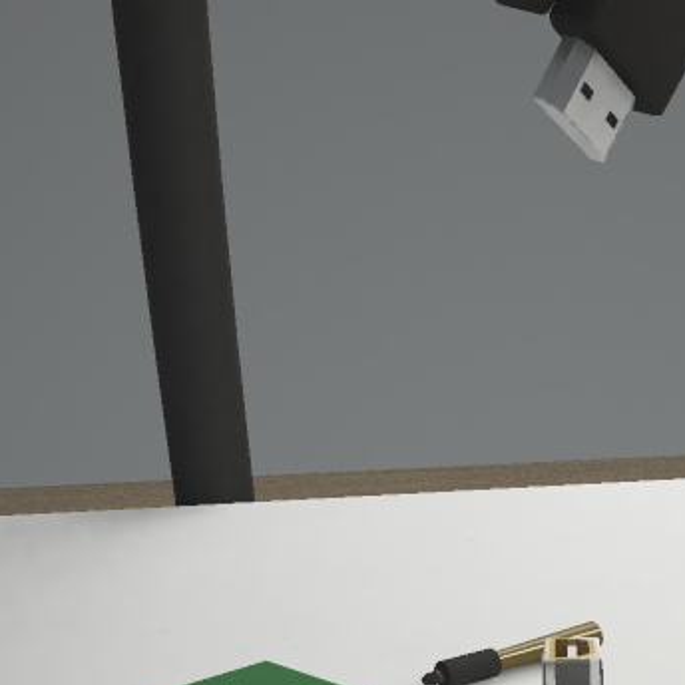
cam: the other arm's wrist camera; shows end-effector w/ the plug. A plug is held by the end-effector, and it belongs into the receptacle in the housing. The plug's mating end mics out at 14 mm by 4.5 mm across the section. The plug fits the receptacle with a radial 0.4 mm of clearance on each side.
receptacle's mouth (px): (571, 647)
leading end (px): (573, 132)
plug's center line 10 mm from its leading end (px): (609, 63)
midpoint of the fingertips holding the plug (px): (632, 19)
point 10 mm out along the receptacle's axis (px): (569, 582)
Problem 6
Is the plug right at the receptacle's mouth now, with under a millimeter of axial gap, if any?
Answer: no
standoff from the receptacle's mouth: 71.6 mm
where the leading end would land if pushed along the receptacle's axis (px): (588, 648)
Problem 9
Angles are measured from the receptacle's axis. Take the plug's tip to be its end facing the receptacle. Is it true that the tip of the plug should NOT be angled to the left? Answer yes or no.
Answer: yes
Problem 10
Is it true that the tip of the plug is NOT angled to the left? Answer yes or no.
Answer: no
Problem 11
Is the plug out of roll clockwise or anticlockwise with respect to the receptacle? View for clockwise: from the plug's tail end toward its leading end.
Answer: clockwise
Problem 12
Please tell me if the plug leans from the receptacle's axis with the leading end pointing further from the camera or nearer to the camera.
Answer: nearer
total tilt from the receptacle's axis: 32 degrees
